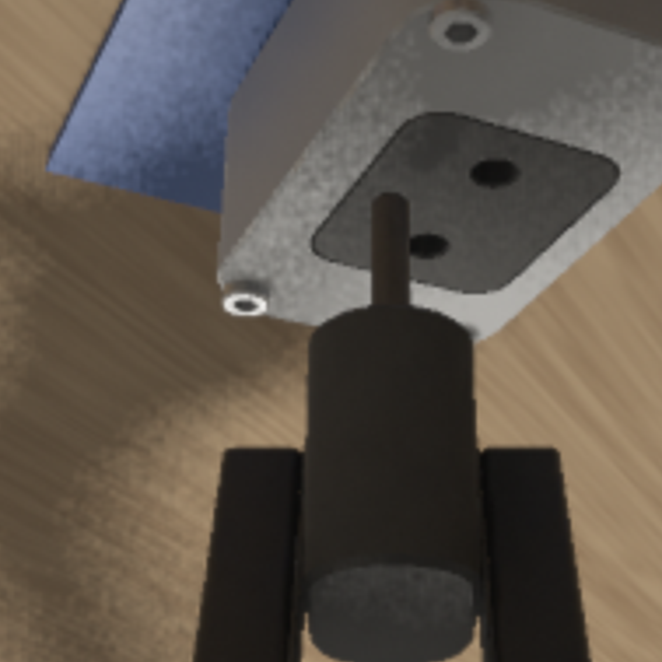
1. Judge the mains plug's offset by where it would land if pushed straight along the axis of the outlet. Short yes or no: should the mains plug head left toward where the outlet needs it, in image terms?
No
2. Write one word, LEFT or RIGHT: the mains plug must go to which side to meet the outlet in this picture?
RIGHT
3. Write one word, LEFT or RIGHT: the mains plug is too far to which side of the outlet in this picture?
LEFT
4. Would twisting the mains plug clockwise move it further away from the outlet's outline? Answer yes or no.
No
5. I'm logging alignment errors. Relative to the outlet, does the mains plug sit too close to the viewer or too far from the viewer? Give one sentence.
It sits too close to the viewer.
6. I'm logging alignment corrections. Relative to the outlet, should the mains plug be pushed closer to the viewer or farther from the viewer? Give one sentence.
It should be pushed farther from the viewer.
